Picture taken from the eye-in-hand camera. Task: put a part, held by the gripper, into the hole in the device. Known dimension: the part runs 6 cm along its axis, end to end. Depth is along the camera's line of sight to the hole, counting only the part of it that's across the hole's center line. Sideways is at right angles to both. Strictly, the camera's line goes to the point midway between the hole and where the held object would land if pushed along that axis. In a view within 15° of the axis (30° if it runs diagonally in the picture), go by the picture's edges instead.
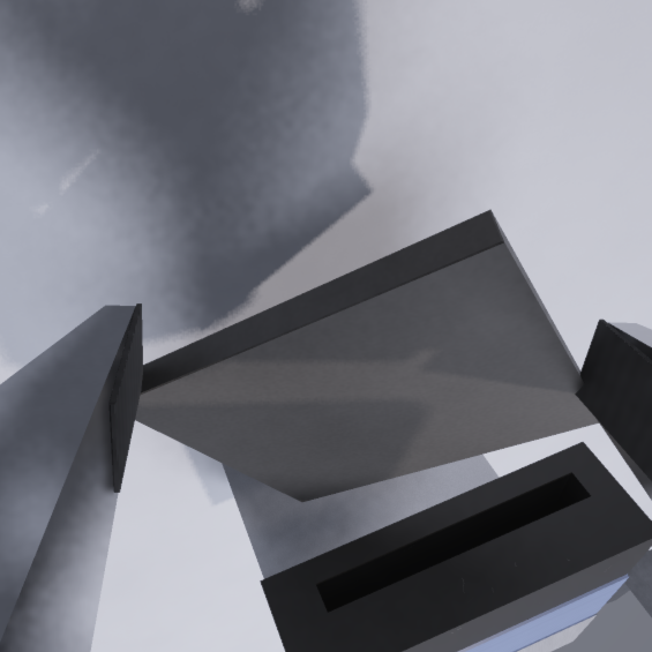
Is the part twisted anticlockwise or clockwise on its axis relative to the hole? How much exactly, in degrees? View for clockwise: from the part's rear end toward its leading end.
Clockwise, 19°
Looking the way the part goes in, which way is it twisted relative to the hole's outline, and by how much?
Clockwise, 19°
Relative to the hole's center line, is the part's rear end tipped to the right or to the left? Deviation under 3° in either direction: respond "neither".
Left
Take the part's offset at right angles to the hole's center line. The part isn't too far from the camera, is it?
Yes, it is.
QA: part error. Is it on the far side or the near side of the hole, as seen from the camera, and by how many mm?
Far side, 7.4 mm
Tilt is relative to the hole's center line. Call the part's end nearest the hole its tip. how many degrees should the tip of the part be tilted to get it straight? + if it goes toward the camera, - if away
+15°
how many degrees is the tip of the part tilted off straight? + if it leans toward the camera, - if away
-15°
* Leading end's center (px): [433, 454]
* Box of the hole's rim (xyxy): [315, 472, 591, 612]
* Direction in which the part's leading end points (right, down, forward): [0.59, 0.47, 0.65]
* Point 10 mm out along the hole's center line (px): [458, 522]
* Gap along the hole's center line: 22.5 mm
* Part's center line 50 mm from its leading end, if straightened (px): [452, 290]
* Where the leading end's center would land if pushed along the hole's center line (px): [428, 500]
